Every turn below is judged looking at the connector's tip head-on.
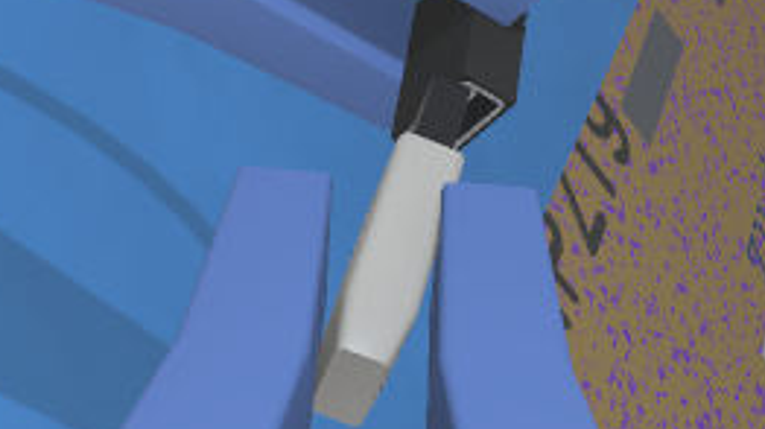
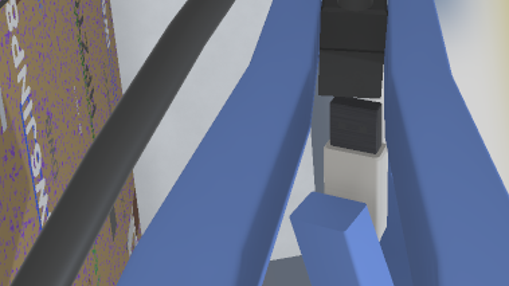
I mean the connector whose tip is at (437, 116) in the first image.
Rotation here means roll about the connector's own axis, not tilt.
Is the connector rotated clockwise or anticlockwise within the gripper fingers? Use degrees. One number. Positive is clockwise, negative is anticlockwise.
-14
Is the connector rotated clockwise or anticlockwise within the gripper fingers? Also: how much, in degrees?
14° anticlockwise
